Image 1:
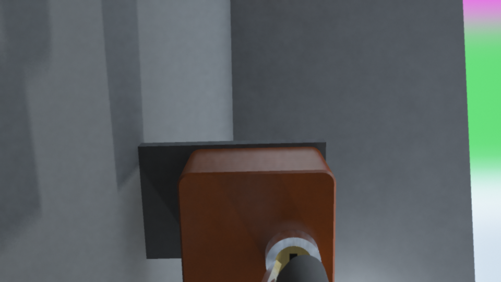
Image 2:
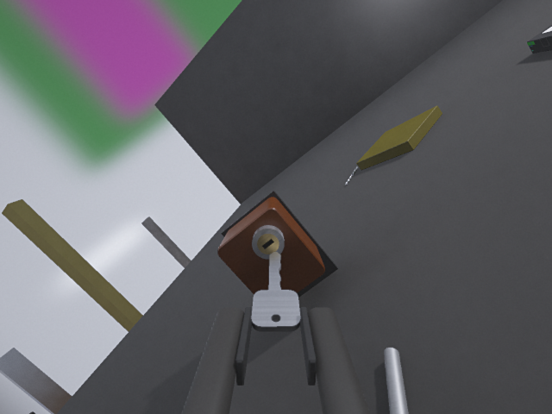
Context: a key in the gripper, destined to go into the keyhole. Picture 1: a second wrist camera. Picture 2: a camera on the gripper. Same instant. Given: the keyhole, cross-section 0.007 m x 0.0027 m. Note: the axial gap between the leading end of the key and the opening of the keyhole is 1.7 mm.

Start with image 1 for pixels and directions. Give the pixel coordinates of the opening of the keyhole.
(293, 263)
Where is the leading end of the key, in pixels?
(274, 266)
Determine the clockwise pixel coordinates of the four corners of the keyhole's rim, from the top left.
(289, 253), (297, 253), (297, 272), (289, 273)
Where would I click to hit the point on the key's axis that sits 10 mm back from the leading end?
(269, 277)
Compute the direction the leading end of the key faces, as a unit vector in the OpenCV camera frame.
[0.19, -0.08, 0.98]
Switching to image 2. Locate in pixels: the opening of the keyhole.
(268, 244)
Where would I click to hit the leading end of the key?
(275, 253)
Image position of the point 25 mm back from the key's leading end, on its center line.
(275, 284)
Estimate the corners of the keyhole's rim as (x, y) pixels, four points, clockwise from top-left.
(261, 246), (271, 238), (274, 242), (264, 249)
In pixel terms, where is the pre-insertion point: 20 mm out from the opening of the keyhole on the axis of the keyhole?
(266, 258)
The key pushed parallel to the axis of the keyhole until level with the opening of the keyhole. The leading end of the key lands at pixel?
(275, 252)
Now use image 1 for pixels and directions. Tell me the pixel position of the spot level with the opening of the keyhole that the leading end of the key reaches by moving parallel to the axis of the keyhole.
(273, 263)
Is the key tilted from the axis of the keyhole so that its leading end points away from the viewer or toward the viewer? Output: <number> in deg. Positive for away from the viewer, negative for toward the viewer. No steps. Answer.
+9
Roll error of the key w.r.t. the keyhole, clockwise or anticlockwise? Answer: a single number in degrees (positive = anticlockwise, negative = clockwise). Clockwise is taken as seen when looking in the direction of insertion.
-39
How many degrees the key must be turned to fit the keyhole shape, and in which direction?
39° counterclockwise
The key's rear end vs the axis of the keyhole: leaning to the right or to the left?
Left
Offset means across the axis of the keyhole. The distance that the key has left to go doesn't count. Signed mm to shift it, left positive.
-6.4 mm
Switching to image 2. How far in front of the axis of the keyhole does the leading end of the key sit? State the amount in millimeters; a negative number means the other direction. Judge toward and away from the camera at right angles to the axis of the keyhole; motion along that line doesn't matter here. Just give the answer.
-4.9
